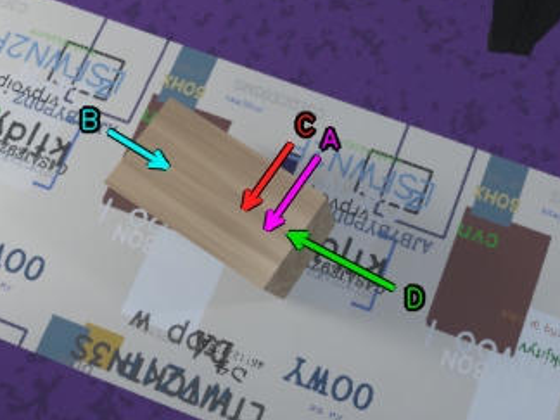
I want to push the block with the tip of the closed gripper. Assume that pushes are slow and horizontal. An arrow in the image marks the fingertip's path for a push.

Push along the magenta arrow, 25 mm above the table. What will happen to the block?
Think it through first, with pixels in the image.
The push goes from (317, 158) to (268, 227).
In the image, it goes mostly down.
The center of mass is at (231, 206).
The push's line passes right of the center of mass.
Pushing down, right of the center of mass, turns it clockwise.
Answer: It slides, and turns clockwise by about 25° (seen from above).
